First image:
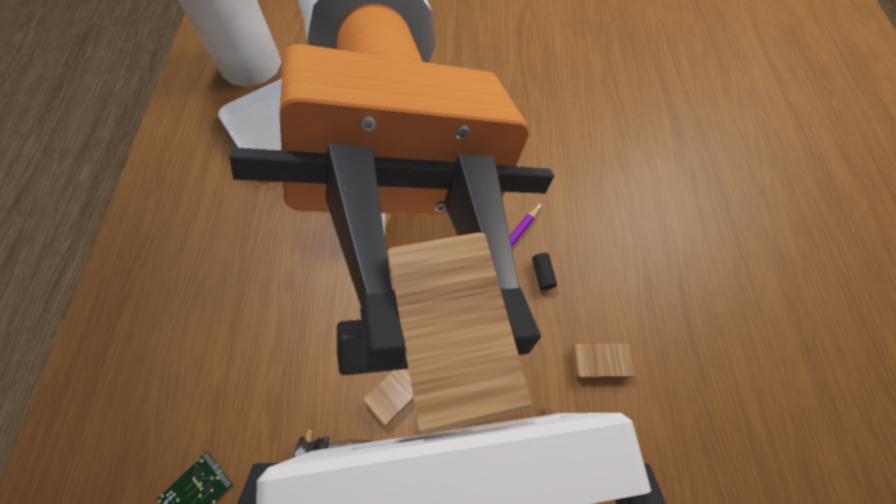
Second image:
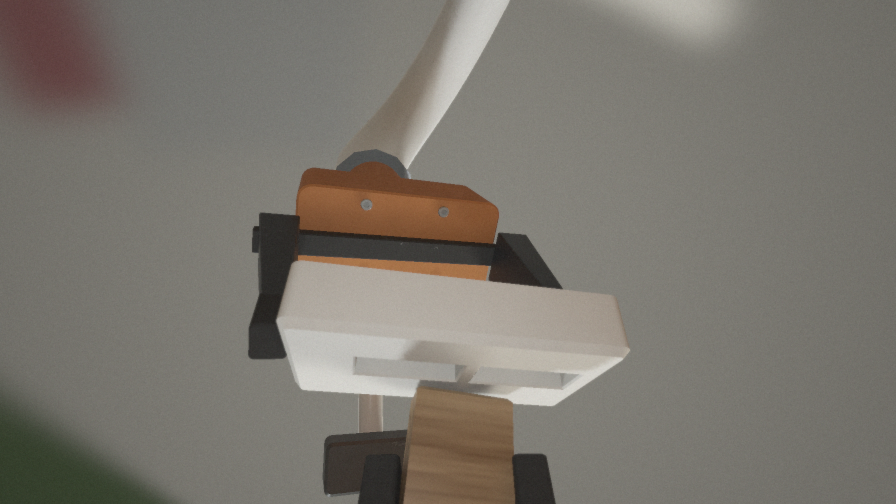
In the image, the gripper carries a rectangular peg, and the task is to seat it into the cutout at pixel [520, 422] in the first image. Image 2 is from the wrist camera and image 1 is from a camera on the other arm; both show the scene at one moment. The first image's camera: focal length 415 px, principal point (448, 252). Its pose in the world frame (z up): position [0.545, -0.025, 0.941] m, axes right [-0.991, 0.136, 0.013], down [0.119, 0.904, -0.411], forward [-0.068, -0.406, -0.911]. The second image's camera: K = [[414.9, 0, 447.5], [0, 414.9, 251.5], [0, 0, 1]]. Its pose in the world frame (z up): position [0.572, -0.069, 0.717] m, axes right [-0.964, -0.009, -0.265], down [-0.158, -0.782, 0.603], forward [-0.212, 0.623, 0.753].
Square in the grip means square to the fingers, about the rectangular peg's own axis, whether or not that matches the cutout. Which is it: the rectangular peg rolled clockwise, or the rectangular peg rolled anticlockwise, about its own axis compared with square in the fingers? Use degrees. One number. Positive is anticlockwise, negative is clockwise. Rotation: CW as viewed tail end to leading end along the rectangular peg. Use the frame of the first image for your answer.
-13
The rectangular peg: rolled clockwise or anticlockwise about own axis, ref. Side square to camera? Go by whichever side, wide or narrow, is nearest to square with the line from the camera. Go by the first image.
anticlockwise
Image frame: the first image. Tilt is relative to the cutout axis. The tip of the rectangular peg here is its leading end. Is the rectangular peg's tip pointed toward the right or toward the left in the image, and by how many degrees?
Toward the right, 5°
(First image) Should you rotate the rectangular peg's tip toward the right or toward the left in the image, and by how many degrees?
Toward the left, 5°
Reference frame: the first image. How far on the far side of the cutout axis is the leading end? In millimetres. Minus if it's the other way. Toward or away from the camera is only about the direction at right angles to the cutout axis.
-15.9
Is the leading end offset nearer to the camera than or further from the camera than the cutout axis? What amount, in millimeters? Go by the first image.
nearer, 15.9 mm
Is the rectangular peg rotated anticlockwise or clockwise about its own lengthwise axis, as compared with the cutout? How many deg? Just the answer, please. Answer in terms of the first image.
clockwise, 1°
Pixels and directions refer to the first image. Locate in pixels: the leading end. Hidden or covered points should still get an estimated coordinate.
(474, 422)
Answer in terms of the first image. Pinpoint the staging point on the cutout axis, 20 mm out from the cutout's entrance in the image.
(507, 349)
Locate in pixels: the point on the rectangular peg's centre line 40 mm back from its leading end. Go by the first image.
(441, 272)
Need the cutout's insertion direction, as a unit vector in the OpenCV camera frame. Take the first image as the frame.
[0.14, 0.93, -0.35]
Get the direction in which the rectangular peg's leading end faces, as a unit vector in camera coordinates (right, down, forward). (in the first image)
[0.21, 0.90, -0.37]
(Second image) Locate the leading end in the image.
(460, 397)
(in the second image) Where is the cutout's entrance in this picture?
(524, 378)
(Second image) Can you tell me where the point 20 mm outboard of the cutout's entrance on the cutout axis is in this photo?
(532, 460)
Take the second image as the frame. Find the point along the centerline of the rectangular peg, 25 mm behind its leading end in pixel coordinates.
(455, 497)
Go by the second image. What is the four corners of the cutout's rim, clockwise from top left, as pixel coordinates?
(481, 367), (581, 375), (562, 389), (470, 382)
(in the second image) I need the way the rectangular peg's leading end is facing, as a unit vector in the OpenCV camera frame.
[0.07, -0.79, 0.61]
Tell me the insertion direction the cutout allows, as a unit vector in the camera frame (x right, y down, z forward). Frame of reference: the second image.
[0.01, -0.82, 0.58]
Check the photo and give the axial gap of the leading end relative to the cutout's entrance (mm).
2.3 mm
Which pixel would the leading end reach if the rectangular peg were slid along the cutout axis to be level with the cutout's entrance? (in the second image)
(460, 389)
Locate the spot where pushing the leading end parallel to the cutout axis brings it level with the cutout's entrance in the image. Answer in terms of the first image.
(476, 432)
